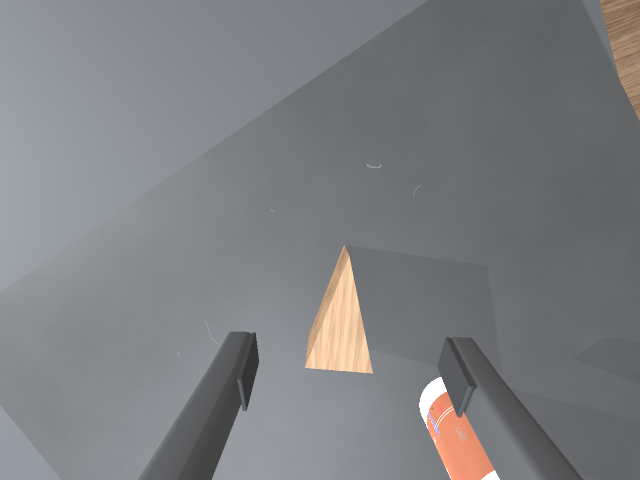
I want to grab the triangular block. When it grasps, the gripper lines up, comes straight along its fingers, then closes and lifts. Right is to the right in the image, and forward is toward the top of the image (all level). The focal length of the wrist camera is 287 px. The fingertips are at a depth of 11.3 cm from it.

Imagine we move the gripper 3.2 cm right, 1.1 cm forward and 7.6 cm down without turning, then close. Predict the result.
A finger hits the triangular block on the way in.

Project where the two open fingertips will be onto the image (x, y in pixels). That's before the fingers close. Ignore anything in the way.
[333, 274] and [444, 276]

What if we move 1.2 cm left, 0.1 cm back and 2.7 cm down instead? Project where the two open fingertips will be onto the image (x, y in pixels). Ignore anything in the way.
[245, 321] and [393, 324]

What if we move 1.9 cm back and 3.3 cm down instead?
[273, 350] and [413, 354]

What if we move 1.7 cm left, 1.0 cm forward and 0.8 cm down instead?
[221, 315] and [393, 319]

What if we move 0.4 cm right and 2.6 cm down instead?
[278, 320] and [427, 324]

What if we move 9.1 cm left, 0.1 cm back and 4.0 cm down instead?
[108, 309] and [240, 313]

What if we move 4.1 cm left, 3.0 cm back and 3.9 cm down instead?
[200, 362] and [332, 366]

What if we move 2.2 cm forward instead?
[256, 294] and [443, 298]
